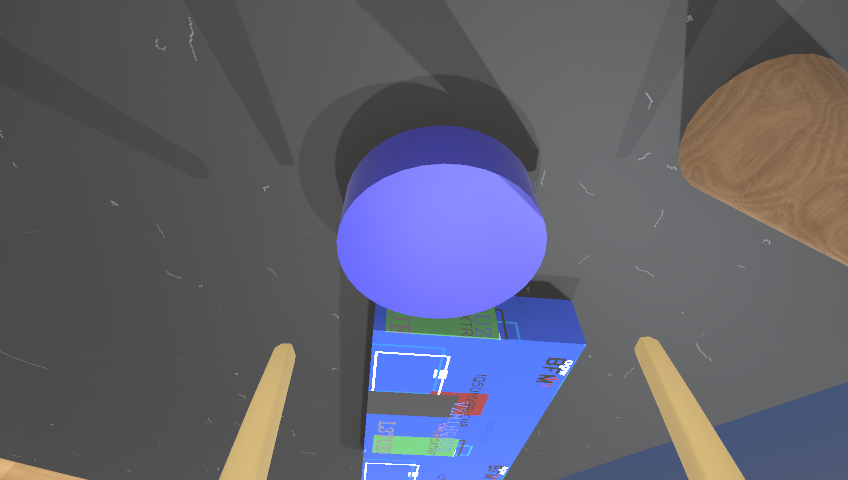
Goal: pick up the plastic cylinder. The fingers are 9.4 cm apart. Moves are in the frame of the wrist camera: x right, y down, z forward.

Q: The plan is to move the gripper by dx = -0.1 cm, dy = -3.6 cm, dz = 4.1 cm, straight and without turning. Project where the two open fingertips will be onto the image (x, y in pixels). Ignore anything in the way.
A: (325, 223) and (581, 217)

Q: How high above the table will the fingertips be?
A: -0.7 cm

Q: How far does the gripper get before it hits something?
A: About 4.7 cm

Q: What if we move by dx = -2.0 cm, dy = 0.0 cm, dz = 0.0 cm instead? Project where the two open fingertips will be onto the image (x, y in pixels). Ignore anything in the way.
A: (221, 349) and (564, 343)

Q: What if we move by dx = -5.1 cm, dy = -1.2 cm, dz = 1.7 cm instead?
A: (147, 296) and (447, 290)

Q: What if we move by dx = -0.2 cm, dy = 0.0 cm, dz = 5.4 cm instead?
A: (329, 315) and (566, 311)
